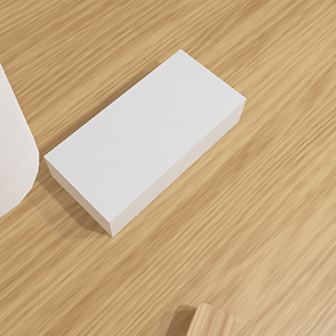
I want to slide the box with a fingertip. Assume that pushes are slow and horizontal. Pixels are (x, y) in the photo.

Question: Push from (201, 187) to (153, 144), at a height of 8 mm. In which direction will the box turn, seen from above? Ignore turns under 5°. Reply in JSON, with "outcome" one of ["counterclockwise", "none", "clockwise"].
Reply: {"outcome": "none"}
